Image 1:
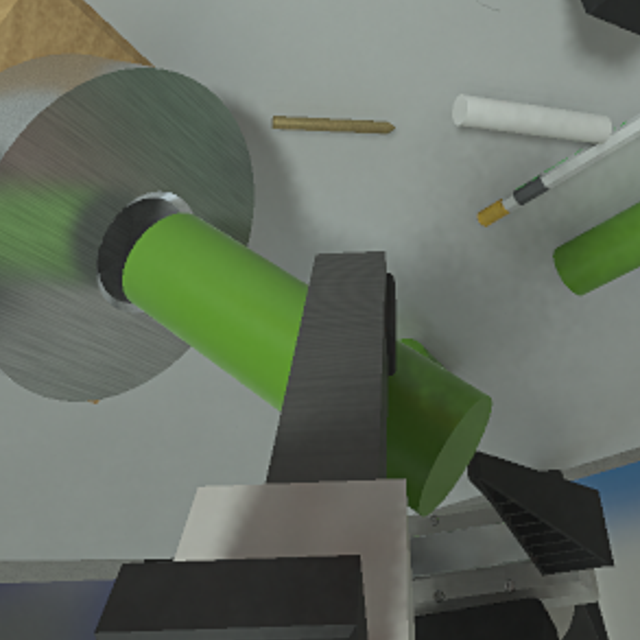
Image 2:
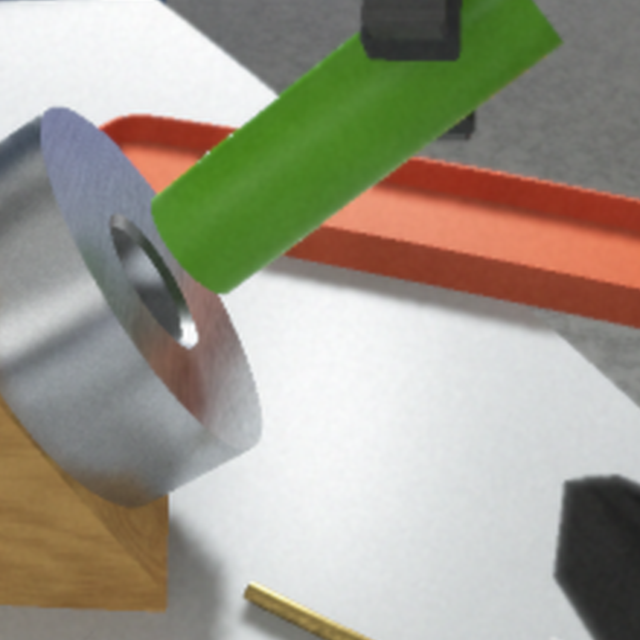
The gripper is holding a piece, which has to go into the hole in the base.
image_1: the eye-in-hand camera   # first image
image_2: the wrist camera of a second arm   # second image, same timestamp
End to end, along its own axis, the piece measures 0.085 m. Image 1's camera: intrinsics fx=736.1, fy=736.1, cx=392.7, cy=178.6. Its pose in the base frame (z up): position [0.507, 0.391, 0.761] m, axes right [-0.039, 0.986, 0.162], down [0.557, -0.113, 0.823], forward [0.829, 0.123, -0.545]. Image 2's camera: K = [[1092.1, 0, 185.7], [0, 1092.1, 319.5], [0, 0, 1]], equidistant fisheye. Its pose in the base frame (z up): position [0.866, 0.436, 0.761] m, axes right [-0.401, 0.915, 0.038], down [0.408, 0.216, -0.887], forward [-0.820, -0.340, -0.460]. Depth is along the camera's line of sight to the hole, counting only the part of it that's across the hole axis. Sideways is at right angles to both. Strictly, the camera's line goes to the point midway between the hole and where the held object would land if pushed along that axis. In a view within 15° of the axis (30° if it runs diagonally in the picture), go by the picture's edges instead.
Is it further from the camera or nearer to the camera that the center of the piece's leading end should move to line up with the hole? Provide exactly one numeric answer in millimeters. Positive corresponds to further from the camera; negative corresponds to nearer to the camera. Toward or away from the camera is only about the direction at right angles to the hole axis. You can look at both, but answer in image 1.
4.0
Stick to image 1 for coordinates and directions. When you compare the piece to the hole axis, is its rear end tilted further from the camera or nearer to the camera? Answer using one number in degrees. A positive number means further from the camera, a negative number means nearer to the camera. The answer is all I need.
5
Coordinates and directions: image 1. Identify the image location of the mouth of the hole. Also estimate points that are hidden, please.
(150, 252)
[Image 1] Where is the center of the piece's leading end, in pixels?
(167, 260)
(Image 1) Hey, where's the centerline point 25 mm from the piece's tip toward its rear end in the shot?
(238, 308)
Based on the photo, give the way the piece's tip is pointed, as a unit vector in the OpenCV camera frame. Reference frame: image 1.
[-0.80, -0.39, 0.45]
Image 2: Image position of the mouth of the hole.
(153, 279)
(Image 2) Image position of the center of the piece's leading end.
(193, 244)
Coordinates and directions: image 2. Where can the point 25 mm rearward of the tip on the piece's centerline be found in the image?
(284, 173)
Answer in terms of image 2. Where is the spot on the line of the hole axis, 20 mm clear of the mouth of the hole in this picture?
(234, 231)
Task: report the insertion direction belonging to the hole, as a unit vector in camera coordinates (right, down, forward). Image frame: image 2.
[-0.84, 0.49, 0.25]
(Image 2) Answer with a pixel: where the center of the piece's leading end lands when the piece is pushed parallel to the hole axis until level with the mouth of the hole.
(152, 268)
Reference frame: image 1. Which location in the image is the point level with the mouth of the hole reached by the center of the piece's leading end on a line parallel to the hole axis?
(139, 249)
